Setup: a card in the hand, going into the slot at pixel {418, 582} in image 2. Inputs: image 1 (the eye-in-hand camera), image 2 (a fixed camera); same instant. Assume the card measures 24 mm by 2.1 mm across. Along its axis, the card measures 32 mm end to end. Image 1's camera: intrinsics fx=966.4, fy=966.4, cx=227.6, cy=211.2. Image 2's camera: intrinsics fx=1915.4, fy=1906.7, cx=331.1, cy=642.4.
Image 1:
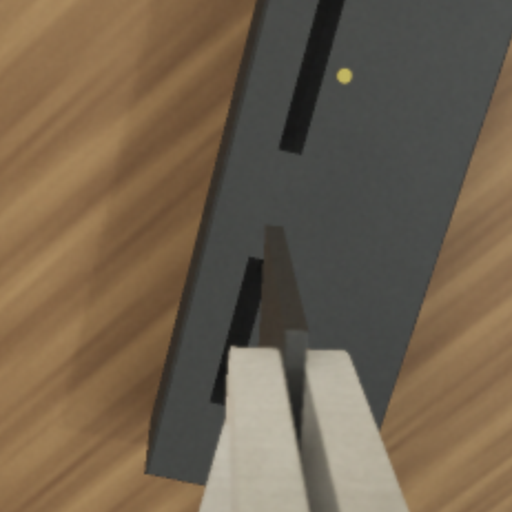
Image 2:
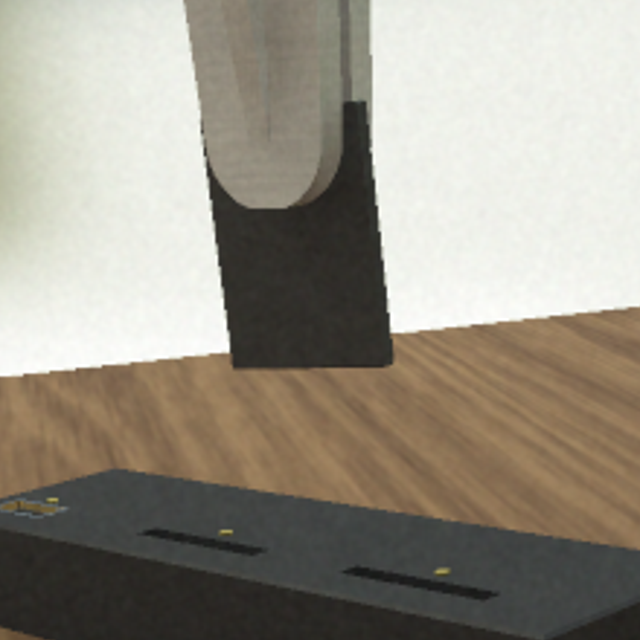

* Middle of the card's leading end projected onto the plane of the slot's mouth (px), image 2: (329, 568)
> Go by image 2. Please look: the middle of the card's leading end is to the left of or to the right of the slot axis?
Left
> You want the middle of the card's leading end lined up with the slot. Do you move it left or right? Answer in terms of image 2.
Right
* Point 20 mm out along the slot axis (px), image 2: (406, 427)
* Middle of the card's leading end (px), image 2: (311, 367)
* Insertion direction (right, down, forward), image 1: [-0.02, -0.31, 0.95]
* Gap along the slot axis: 27 mm
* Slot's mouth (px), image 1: (239, 333)
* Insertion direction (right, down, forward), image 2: [0.09, 0.95, 0.30]
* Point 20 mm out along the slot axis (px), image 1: (244, 397)
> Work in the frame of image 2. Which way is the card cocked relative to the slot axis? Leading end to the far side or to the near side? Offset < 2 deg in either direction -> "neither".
neither
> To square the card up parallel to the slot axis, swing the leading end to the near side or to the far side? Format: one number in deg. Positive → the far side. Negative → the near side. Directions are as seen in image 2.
1
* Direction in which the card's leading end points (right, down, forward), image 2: [0.12, 0.95, 0.28]
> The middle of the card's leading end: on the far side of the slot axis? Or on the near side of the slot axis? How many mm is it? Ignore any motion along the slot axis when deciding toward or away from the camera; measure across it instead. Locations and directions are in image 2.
Far side, 10 mm
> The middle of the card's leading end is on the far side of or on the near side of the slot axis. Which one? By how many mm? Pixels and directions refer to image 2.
Far side, 10 mm
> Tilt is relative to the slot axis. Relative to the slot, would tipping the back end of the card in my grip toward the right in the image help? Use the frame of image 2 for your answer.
Yes
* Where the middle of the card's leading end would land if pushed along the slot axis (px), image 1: (257, 243)
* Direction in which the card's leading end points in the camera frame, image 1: [-0.02, -0.28, 0.96]
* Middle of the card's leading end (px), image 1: (268, 317)
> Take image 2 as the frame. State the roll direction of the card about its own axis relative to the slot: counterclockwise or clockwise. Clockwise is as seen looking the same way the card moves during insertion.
Counterclockwise
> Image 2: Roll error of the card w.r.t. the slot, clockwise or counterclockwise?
Counterclockwise
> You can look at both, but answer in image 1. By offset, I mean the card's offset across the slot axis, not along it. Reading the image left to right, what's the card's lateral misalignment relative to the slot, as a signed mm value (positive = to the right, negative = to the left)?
+4 mm
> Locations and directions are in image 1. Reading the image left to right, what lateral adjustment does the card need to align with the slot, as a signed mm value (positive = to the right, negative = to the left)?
-4 mm
